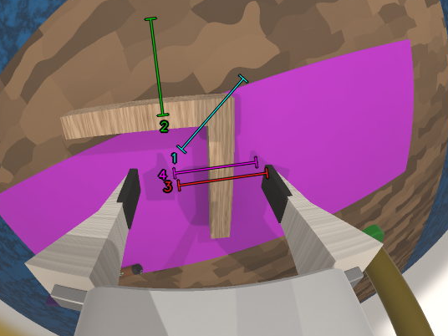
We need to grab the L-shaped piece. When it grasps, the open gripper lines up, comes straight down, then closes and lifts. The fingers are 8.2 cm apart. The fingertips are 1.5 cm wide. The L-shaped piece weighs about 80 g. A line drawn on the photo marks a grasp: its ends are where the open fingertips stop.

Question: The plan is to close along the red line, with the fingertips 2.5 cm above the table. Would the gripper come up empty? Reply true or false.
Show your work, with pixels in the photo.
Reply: Open fingertips: (178, 185) and (266, 173)
Way in: clear.
Between the pads: nothing. They close 0.3 cm short of it.
Answer: true
